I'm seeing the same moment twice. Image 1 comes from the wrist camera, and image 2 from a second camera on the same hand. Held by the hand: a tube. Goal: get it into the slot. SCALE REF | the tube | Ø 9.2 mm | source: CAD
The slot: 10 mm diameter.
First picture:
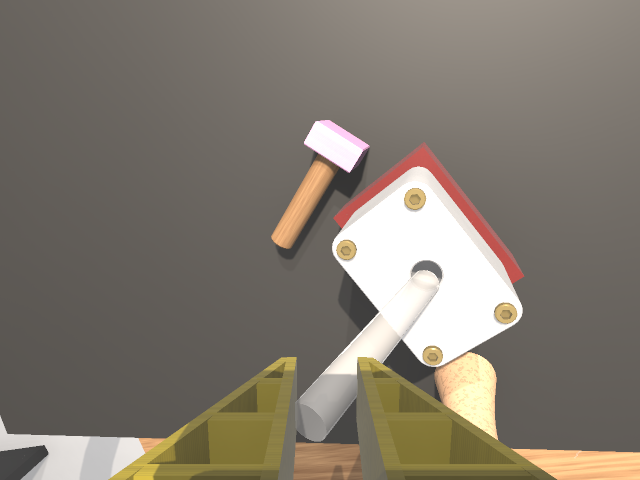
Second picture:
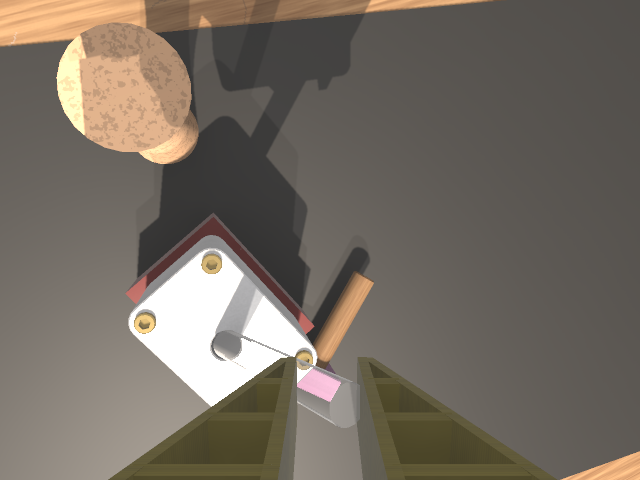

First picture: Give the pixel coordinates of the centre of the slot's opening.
(426, 275)
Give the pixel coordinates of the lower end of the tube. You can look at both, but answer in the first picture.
(426, 281)
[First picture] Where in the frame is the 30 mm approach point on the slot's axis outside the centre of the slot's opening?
(425, 315)
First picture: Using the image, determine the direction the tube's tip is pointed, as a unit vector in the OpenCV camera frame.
[0.54, -0.35, 0.77]
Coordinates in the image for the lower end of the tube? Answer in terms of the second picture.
(225, 343)
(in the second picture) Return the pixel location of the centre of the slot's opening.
(226, 345)
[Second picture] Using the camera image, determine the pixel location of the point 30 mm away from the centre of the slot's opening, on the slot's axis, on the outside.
(229, 384)
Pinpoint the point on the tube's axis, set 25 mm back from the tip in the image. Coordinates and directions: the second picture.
(257, 359)
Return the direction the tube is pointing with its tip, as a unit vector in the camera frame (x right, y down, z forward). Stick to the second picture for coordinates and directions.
[-0.54, 0.01, 0.84]
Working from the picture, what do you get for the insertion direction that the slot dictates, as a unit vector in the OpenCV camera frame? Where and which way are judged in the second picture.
[-0.23, -0.12, 0.97]
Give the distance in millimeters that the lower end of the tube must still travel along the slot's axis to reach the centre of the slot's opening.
1.6 mm
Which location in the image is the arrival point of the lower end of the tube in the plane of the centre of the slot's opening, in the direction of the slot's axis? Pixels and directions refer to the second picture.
(225, 341)
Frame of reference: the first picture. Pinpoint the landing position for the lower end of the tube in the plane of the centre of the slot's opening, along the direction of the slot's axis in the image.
(426, 280)
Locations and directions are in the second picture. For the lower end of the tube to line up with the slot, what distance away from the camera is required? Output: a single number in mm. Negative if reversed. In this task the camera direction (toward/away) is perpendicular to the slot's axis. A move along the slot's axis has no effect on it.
1.6
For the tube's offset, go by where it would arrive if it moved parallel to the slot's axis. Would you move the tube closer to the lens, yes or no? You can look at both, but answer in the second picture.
No
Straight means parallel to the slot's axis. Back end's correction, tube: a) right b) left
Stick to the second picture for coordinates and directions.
b
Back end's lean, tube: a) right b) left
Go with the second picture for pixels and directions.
a
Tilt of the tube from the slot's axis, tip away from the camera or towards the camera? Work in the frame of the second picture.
away
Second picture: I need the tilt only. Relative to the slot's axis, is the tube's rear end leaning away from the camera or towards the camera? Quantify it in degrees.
towards, 6°
